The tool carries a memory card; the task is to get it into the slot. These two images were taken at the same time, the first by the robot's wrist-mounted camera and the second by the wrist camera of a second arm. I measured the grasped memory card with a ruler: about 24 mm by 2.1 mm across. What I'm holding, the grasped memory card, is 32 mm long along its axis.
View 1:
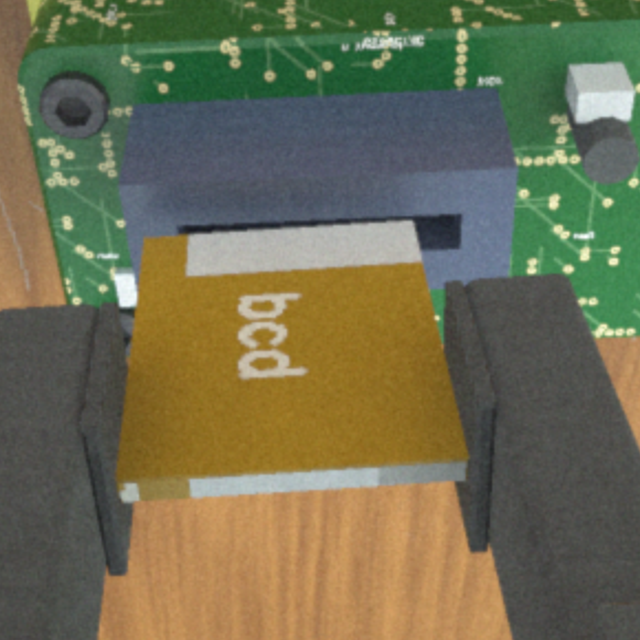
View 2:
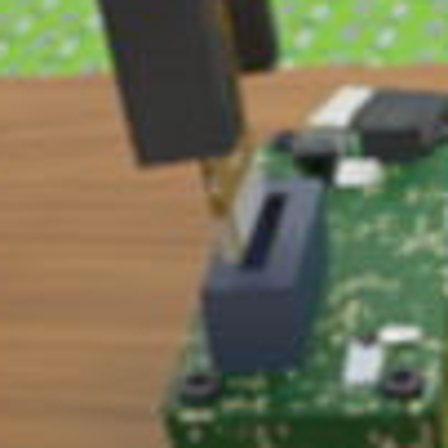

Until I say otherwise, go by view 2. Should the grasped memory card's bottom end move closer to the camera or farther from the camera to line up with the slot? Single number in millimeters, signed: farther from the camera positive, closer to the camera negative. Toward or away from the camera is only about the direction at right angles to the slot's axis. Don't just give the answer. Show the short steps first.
View 2: leading end at [246, 227], slot at [264, 230]
View 1: leading end at [278, 238], slot at [319, 237]
Let g be the gap along the axis, d the offset away from view 2's camera, and s the offset to the right in view 2
s ≈ -2.7 mm
In view 2 it looks 0.7 mm out along the axis: 0.9 g + 0.44 d = 0.7
In view 1 it looks -3.7 mm across the axis (right is positive): 0.98 d + 0.22 s = -3.7
Solving: g = 2.3 mm, d = -3.2 mm
Answer: +3.2

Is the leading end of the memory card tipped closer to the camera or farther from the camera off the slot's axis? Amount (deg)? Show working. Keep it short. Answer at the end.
If it were straight, the memory card would be seen about 64° from end-on
It's seen about 68° from end-on
Its rear end leans 68 - 64 = 4° farther from the camera, so its leading end points closer to the camera
Answer: closer, 4°

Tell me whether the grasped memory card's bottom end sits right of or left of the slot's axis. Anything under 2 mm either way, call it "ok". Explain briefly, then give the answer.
Leading end at [246, 227], slot at [264, 230]
Gap along the axis ≈ 2.3 mm
Pushed straight in, it lands at [248, 241]
Its miss has a component of 18.0 px left
Scale that way ≈ 6.65 px/mm
Offset = 18.0 / 6.65 = 2.7 mm
Answer: left

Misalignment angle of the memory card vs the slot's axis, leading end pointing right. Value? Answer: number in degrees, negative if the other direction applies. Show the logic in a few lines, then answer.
Leading end at [246, 227]
10 mm back along its center line: [231, 165]
If it were straight, that would be at [238, 165]
The difference has a component of 6.4 px left
At about 6.86 px/mm, that's 6.4 / 6.86 = 0.9 mm
Its rear end leans asin(0.9 / 10) = 5° that way, so its leading end points right
Answer: +5
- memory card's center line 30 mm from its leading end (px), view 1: [291, 462]
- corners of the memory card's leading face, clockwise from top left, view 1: [143, 236], [412, 219], [412, 239], [146, 256]
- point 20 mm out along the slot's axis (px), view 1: [325, 390]
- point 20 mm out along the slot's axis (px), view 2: [249, 106]
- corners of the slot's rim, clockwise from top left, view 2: [264, 193], [290, 192], [264, 271], [236, 272]
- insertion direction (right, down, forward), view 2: [0.06, 0.86, 0.50]
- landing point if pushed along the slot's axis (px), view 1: [278, 222]

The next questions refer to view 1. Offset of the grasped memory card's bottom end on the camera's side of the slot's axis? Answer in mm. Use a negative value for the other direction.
+1.8

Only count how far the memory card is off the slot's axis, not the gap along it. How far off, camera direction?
1.8 mm too close to the camera.
